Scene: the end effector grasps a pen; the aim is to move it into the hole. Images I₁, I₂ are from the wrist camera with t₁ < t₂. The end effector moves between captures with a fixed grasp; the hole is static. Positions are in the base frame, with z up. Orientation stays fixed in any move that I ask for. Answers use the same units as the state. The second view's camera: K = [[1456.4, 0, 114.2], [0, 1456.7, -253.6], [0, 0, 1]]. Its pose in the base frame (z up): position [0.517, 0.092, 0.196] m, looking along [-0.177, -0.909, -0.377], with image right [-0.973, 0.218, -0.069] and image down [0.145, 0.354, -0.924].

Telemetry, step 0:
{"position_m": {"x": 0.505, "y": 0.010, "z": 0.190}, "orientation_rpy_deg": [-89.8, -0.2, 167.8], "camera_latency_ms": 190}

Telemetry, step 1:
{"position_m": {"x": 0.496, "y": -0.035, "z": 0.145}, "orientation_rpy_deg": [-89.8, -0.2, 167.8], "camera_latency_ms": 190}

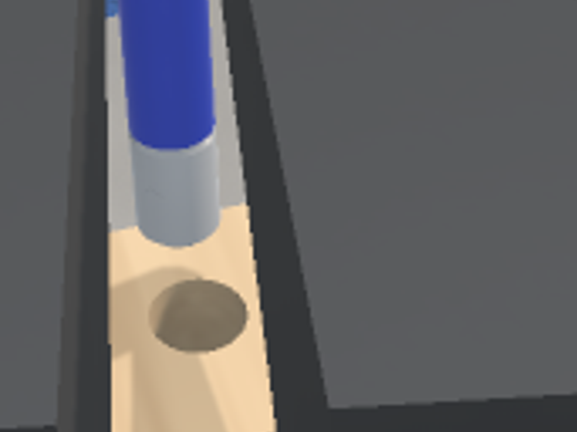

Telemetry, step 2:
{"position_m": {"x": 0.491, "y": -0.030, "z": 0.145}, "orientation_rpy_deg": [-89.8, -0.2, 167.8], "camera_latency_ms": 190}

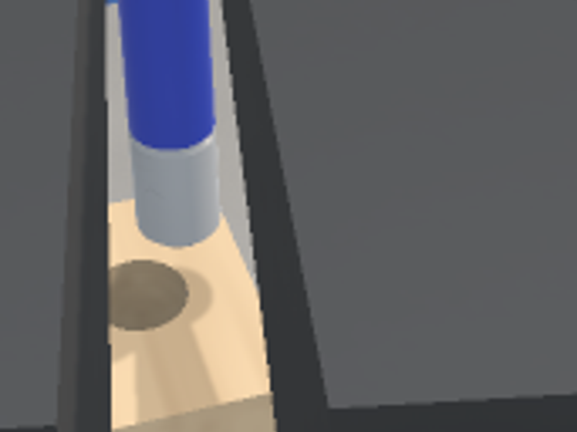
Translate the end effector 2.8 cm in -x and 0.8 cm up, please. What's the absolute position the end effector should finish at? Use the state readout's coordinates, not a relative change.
{"x": 0.463, "y": -0.030, "z": 0.153}
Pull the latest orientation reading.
[-89.8, -0.2, 167.8]
